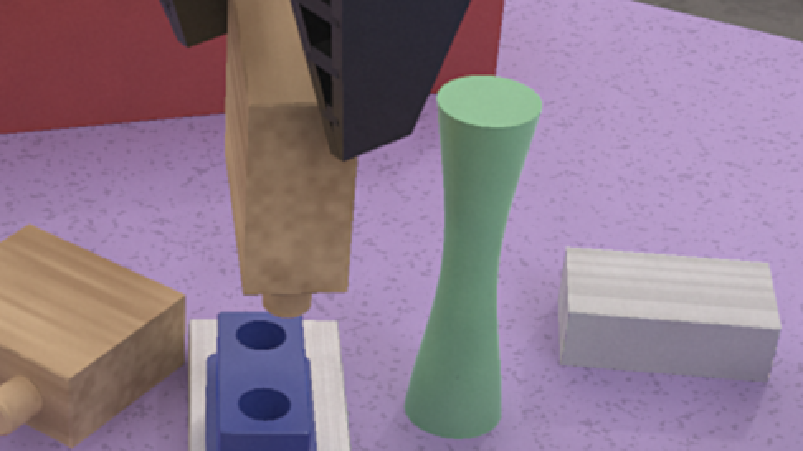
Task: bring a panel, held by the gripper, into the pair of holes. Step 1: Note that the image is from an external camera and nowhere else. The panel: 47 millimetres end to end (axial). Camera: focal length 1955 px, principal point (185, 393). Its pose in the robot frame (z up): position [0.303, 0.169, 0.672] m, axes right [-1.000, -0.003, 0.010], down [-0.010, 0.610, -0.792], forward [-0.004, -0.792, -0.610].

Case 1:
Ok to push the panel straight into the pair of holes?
No. Swing the panel's back end 2.5 degrees to the far side, pivoting on its tip. Twist it 3.3 degrees clockwise, as seen from its back end. Shift the panel 2 mm left and 4 mm to the near side. Then guide it straight in.
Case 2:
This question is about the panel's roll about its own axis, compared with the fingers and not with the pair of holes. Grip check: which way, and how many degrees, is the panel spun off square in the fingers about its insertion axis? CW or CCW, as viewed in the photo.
CW 26.7°
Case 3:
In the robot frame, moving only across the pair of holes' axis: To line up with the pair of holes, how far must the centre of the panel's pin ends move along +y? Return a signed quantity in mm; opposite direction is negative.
+4
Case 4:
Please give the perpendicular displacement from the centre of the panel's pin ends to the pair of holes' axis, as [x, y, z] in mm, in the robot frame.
[2.7, 4.3, 0.0]
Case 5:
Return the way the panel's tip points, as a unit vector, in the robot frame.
[0.00, -0.04, -1.00]
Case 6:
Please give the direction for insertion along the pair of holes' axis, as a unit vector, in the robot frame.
[0.00, 0.00, -1.00]
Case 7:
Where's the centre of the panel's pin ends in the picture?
(280, 269)
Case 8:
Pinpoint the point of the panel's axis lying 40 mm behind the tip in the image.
(290, 72)
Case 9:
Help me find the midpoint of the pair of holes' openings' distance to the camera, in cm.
35.5 cm
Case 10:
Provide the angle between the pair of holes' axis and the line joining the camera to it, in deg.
53.2 degrees
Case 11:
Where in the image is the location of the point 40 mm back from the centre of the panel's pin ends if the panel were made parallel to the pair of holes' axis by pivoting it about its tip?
(290, 67)
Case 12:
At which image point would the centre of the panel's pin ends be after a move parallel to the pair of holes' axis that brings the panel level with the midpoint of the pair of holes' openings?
(276, 355)
